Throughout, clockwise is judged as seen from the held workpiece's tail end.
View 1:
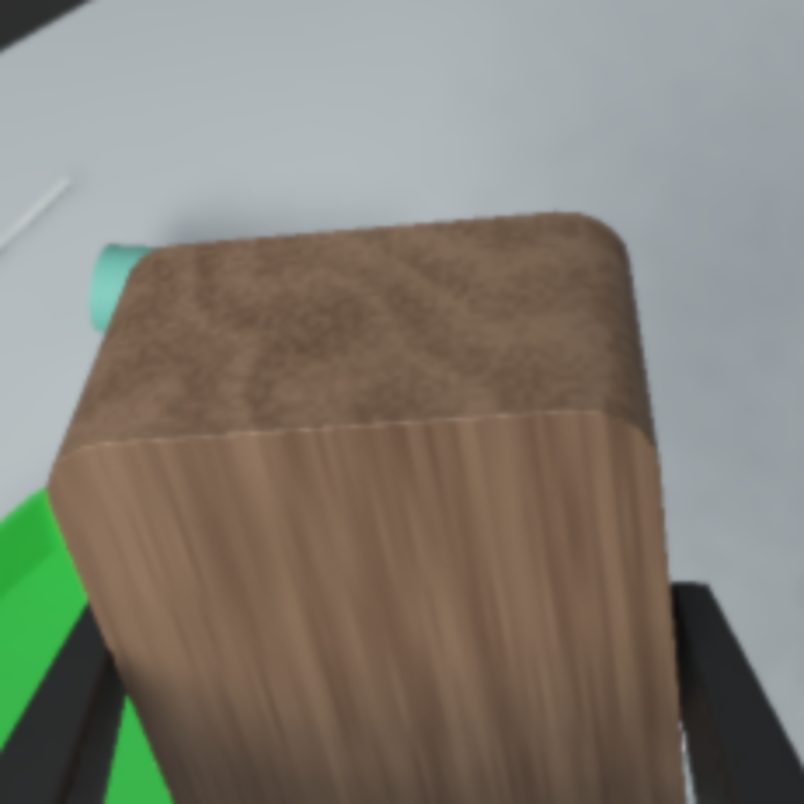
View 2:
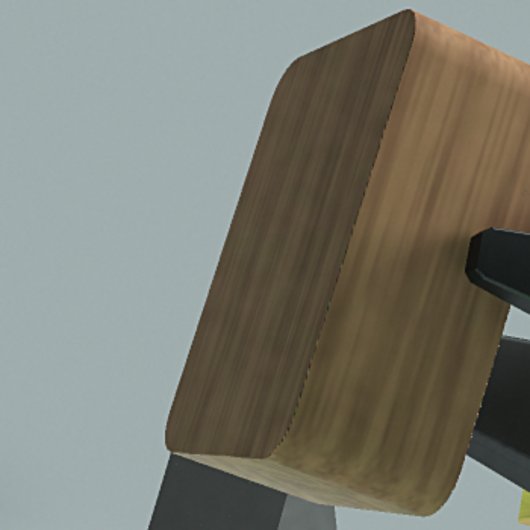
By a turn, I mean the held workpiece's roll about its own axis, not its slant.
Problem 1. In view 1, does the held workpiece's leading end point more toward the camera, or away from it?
away

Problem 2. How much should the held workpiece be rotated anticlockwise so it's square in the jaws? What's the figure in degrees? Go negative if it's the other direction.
-8
